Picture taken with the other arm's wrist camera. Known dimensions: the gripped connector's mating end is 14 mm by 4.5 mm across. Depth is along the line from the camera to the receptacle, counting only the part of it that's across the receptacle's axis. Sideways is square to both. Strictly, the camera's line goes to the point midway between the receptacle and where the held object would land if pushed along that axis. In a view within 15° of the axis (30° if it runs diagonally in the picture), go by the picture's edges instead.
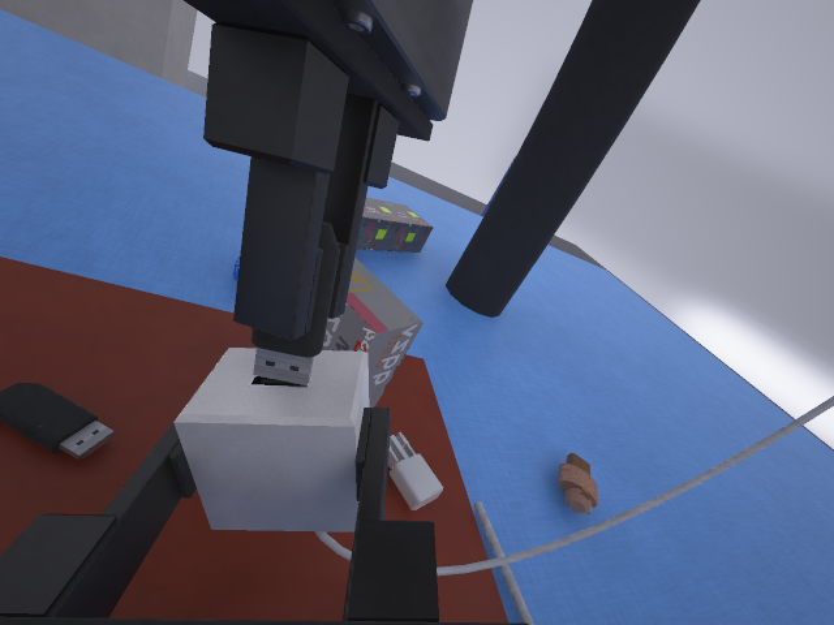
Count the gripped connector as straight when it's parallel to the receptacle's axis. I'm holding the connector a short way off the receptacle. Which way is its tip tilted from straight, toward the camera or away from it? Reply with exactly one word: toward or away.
toward

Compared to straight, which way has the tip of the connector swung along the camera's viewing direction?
Toward the camera

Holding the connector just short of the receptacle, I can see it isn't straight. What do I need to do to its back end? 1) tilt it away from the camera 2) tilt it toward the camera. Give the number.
2

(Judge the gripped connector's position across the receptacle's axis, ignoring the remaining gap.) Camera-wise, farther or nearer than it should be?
Nearer

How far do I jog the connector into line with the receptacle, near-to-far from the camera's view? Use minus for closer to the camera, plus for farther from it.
+2 mm

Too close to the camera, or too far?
Too close.

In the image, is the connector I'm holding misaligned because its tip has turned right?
No

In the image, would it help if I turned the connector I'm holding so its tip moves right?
Yes
